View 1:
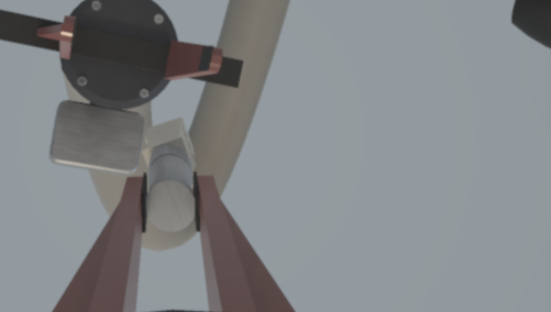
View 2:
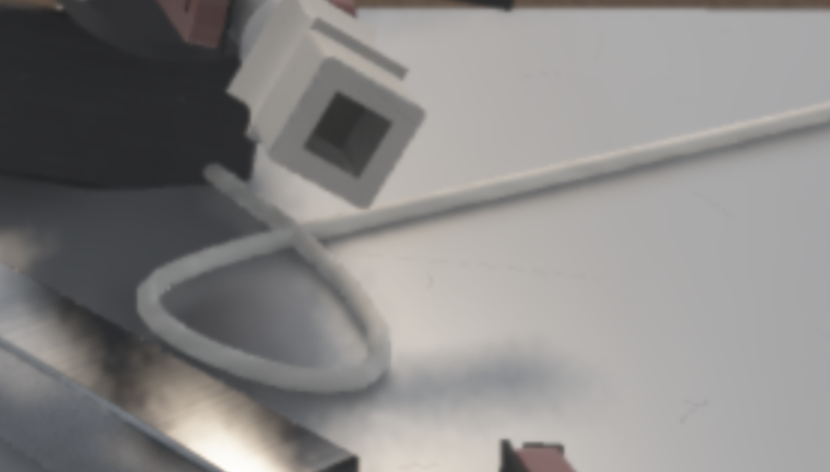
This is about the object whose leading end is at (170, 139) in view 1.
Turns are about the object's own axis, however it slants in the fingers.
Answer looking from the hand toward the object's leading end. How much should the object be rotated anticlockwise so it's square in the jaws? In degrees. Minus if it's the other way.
-18

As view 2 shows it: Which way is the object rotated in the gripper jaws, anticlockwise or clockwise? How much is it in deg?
18 deg clockwise

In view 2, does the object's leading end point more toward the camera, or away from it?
Toward

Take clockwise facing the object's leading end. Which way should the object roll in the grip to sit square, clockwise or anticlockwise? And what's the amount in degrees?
18 deg anticlockwise
